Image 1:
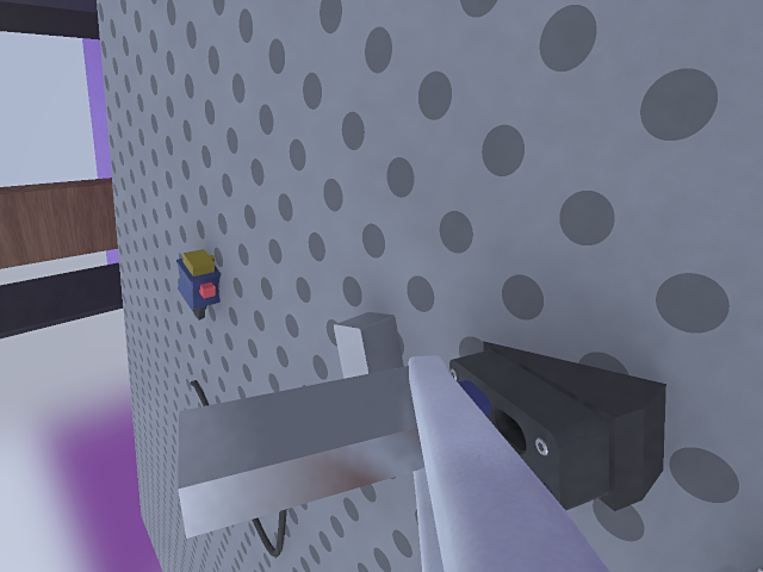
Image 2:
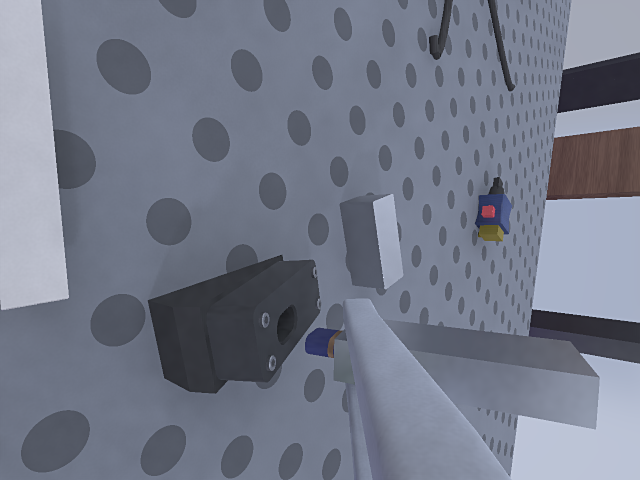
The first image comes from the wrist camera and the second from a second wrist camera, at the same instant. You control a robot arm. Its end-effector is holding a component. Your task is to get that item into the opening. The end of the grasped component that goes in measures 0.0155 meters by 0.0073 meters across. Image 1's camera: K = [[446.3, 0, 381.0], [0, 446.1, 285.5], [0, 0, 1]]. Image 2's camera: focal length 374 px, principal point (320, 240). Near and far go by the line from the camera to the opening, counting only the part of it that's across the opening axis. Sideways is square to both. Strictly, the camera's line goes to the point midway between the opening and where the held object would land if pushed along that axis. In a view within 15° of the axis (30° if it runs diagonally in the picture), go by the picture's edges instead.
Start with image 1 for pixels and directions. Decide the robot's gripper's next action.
Swing the component's tail end 7 degrees farther from the camera, pivoting on its leading end. Turn it 8 degrees counterclockwise, as seen from its tail end. Shift the component 11.9 mm down in the image. Then guide it straight in.
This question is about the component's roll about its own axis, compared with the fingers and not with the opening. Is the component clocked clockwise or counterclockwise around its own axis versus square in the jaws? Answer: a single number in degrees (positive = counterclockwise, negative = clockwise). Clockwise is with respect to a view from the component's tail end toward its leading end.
-8
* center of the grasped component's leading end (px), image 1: (477, 397)
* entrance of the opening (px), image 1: (507, 429)
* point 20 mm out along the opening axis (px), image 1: (450, 447)
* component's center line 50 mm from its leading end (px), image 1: (326, 433)
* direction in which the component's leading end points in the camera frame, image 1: [0.92, -0.11, 0.37]
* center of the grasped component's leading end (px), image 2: (312, 340)
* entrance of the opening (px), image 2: (287, 323)
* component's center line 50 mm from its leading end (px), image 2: (450, 360)
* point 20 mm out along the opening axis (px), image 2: (340, 324)
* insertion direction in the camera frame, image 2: [-0.95, 0.06, 0.31]
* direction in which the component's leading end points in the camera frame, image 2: [-0.93, -0.04, 0.36]
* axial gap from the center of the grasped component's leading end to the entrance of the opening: 6.0 mm
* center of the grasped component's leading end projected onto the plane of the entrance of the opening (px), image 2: (297, 339)
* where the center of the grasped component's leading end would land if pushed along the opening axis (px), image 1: (493, 392)
